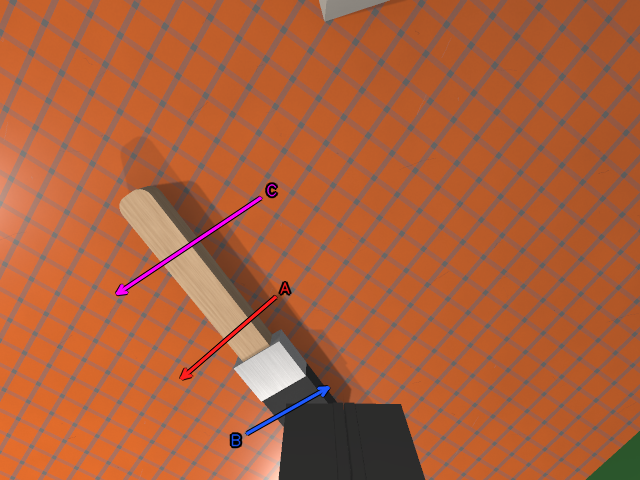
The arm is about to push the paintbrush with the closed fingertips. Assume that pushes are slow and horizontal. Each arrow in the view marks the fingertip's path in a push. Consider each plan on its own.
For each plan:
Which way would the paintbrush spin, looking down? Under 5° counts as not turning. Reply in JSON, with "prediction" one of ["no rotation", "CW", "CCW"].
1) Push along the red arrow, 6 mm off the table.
{"prediction": "CCW"}
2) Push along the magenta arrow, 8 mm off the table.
{"prediction": "CCW"}
